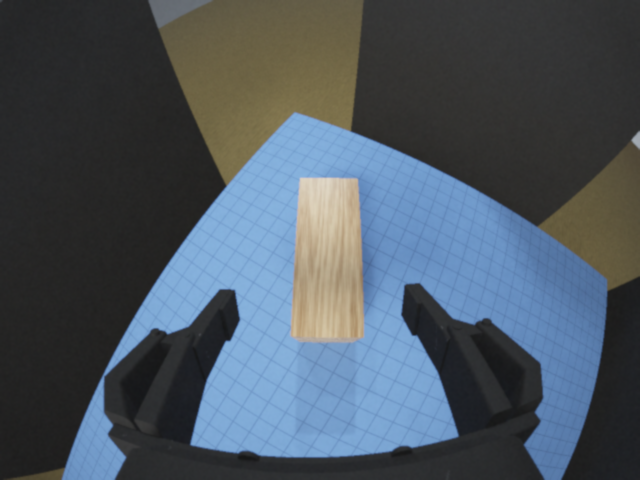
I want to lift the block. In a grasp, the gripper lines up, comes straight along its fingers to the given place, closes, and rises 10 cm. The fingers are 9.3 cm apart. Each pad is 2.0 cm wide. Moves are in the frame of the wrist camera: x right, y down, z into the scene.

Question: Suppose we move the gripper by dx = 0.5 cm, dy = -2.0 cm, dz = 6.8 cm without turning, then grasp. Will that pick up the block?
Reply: Yes.

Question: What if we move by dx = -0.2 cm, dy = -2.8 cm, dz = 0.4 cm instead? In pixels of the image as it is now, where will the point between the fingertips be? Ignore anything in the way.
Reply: (316, 252)

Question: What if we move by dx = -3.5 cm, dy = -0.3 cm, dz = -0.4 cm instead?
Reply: (256, 299)
